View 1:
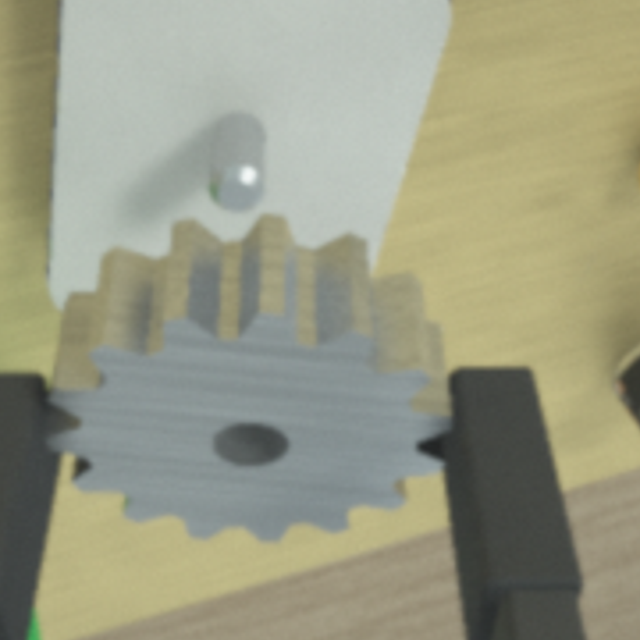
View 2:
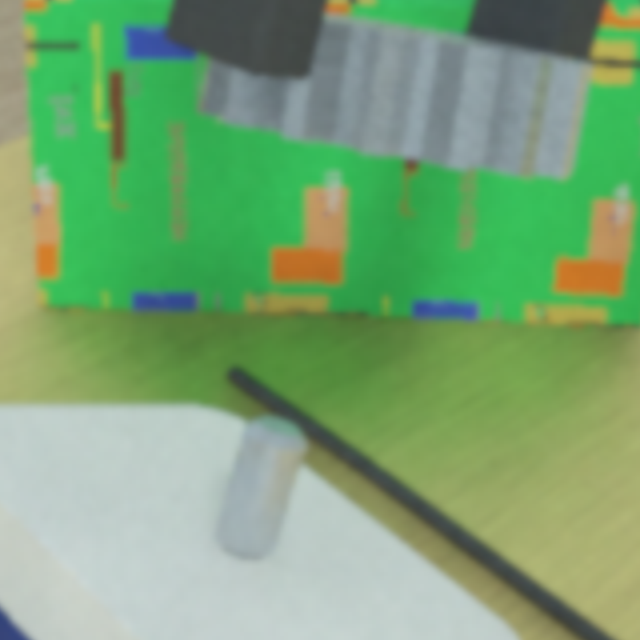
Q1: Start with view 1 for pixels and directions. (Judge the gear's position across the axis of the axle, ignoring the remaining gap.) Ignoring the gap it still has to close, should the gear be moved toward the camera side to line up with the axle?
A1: No

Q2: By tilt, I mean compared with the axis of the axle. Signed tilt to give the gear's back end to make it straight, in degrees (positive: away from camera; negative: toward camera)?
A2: -9°

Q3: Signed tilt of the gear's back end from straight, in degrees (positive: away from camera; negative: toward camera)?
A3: +9°

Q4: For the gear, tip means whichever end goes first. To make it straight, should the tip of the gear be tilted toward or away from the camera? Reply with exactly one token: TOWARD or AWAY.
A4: AWAY

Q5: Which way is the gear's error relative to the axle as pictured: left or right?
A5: Right

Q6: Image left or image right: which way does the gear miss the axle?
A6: Image right
